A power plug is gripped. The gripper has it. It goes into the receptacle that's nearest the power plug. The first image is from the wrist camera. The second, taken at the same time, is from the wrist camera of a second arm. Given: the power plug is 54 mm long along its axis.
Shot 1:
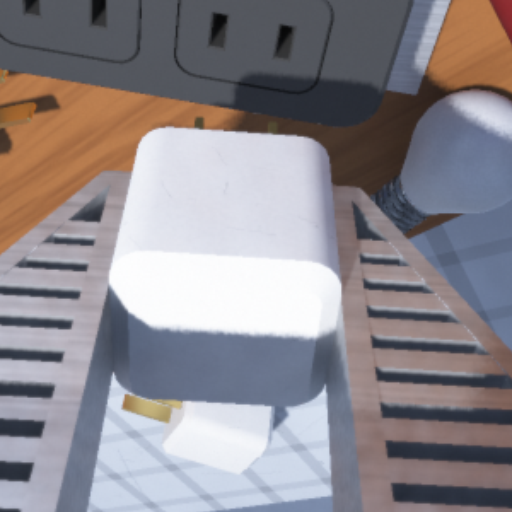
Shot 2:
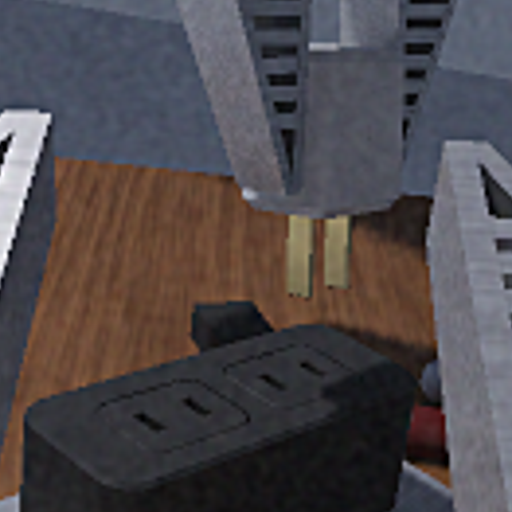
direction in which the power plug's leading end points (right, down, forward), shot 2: [-0.02, 0.98, 0.21]
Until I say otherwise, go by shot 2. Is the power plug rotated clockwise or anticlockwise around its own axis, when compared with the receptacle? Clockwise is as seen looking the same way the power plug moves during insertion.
anticlockwise
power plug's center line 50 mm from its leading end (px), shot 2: [324, 65]
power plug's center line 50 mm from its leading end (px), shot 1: [223, 328]
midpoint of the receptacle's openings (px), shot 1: [251, 37]
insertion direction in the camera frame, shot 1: [0.10, -0.78, 0.62]
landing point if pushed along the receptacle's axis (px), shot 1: [248, 54]
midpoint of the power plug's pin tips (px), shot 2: [318, 291]
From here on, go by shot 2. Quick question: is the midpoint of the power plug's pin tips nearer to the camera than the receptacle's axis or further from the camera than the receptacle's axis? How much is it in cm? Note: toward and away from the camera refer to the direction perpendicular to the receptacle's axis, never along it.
nearer, 0.27 cm
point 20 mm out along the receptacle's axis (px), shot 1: [240, 106]
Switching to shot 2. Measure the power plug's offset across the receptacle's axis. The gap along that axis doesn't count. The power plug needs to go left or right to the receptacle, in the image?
Left
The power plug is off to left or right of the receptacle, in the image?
Right
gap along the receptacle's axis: 2.29 cm
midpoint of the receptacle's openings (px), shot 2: [293, 375]
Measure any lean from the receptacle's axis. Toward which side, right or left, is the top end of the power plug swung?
left
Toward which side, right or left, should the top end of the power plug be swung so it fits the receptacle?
right
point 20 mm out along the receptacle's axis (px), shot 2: [304, 296]
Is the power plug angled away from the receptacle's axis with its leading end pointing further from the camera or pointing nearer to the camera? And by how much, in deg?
nearer, 10 deg
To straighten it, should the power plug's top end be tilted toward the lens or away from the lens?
Toward the lens, 10 degrees.
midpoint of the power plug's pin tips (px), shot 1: [235, 134]
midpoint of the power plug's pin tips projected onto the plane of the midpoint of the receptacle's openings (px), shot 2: [305, 382]
